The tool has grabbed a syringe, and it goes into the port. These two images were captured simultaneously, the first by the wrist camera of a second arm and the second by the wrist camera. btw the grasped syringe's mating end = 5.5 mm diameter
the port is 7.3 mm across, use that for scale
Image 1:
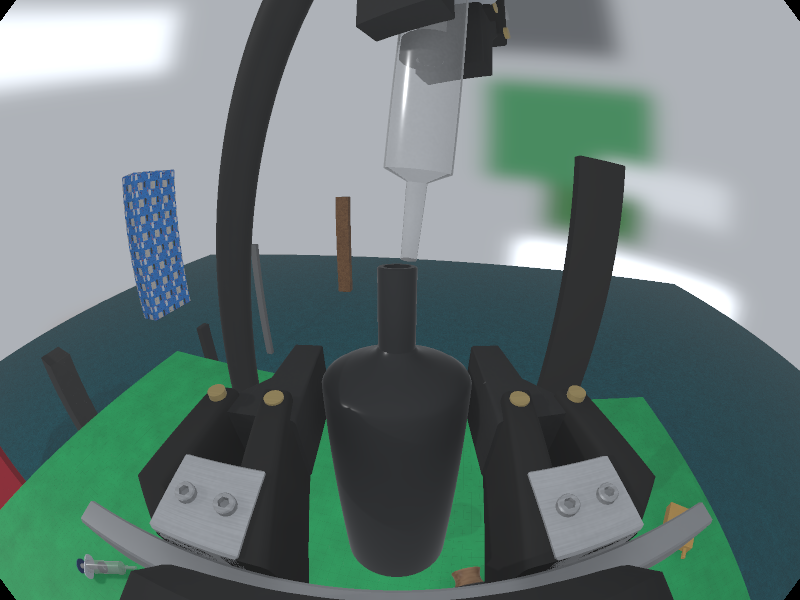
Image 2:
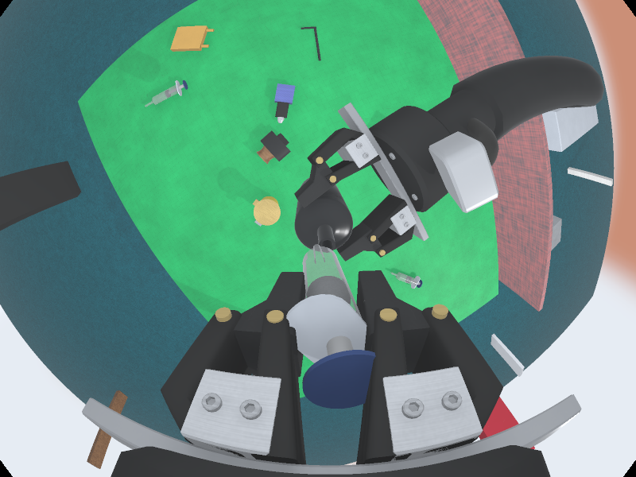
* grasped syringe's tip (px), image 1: (408, 259)
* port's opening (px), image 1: (397, 266)
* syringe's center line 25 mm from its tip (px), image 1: (418, 167)
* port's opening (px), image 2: (327, 245)
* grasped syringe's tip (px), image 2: (316, 247)
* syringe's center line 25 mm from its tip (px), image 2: (320, 263)
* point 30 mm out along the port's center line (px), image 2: (331, 272)
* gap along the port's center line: 1.0 mm
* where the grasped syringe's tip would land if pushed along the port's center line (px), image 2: (316, 246)
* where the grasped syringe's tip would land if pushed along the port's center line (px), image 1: (408, 263)

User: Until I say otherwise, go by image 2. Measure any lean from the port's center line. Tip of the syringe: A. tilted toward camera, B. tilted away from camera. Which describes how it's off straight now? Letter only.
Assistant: B

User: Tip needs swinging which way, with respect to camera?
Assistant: Toward the camera.

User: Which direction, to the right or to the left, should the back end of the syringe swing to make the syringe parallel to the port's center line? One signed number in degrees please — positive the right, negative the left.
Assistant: -3

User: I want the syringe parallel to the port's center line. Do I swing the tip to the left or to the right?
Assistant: right

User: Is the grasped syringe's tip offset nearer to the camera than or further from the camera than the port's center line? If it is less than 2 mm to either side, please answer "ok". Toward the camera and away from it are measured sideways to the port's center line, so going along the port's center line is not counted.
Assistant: ok

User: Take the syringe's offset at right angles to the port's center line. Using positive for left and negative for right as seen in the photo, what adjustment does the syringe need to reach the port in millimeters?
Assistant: -6.4 mm

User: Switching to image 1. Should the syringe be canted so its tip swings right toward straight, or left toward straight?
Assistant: Right

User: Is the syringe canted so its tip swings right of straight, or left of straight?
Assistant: Left
